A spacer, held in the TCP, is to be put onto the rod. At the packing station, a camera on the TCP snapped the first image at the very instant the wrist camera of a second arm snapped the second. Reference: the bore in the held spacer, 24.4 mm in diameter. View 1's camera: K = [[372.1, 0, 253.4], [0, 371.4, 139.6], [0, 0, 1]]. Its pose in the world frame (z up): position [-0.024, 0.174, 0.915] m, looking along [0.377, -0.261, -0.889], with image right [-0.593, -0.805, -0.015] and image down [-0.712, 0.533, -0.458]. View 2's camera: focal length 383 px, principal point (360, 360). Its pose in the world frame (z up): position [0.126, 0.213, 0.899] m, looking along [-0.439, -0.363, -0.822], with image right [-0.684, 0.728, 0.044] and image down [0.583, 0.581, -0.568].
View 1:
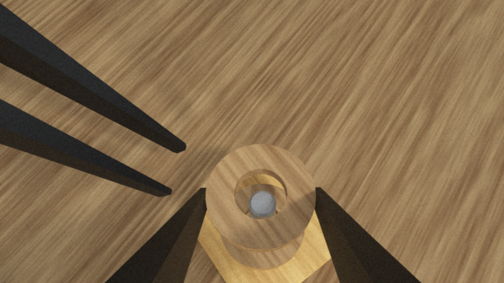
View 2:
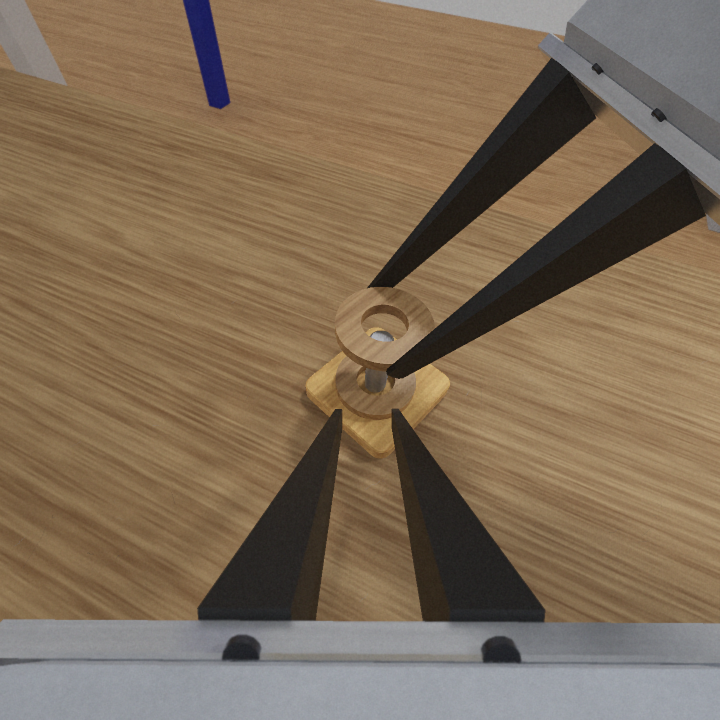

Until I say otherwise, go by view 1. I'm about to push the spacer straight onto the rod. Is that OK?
Yes. It's lined up and straight, so guide it straight on.
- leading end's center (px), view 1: (260, 197)
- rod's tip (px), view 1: (262, 202)
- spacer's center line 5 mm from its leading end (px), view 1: (260, 194)
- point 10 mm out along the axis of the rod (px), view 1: (262, 196)
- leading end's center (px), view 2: (383, 330)
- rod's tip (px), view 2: (381, 338)
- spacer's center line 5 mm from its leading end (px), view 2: (384, 324)
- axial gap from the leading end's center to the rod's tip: 7.8 mm
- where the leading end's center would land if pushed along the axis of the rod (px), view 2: (382, 340)
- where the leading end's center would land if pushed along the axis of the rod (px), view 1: (260, 202)
